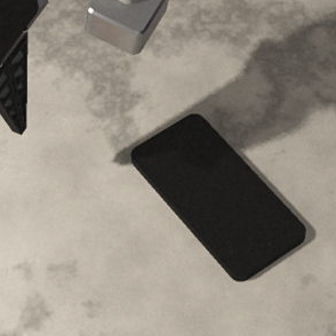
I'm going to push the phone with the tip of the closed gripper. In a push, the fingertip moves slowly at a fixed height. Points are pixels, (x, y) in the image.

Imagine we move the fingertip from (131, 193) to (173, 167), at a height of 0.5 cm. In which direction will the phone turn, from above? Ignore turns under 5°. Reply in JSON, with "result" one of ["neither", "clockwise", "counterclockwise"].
{"result": "clockwise"}
